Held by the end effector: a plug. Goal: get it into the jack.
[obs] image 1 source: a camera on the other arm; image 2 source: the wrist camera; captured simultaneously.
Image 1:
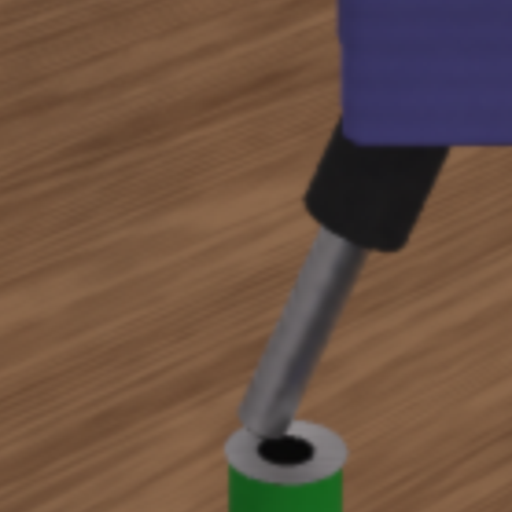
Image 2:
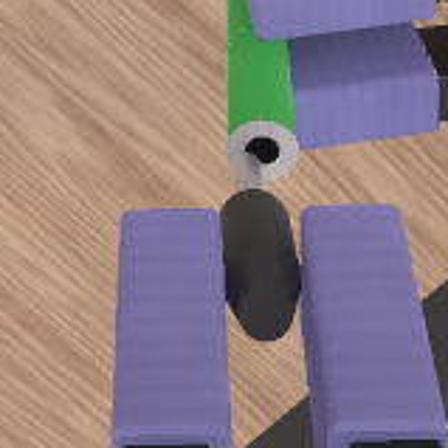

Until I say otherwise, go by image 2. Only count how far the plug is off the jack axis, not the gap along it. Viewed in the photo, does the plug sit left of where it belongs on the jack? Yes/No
Yes
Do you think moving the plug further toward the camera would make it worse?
No
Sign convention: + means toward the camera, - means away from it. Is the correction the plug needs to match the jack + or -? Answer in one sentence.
The correction is +.
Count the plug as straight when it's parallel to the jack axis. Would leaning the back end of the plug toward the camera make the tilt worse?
Yes
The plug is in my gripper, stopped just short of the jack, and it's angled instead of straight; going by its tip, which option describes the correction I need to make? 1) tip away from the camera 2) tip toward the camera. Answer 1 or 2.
2
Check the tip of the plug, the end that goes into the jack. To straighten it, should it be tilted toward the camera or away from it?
Toward the camera
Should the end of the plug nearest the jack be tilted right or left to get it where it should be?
right
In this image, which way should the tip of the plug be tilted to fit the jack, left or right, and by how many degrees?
Right, 2 degrees
